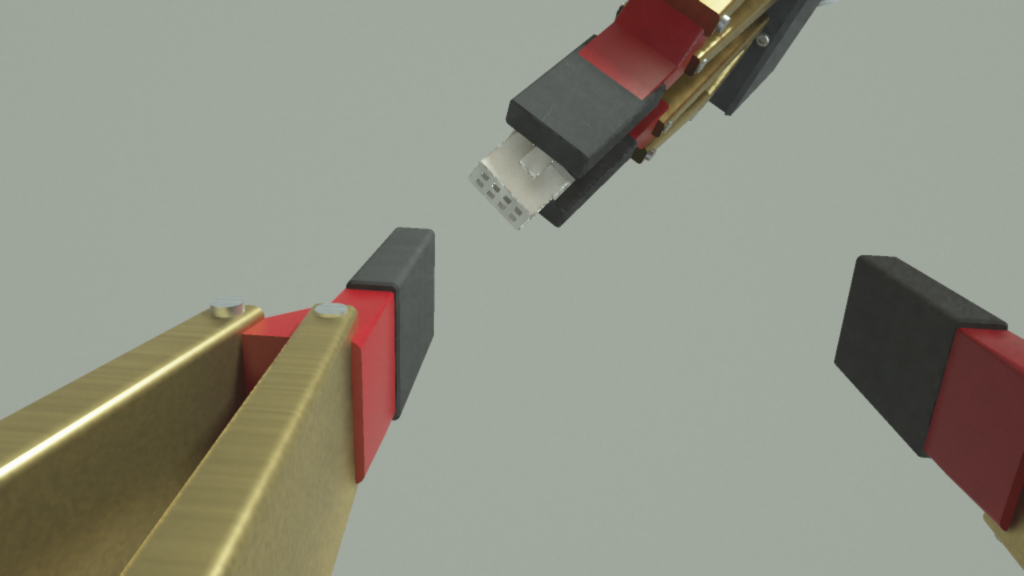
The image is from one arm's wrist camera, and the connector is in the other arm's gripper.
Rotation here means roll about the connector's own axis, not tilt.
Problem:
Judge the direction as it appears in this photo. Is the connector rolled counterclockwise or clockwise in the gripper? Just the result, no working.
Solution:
Clockwise
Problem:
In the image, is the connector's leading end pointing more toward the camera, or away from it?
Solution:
Toward
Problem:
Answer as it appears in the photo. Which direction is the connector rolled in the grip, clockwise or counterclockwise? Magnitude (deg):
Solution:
Clockwise, 14.0°
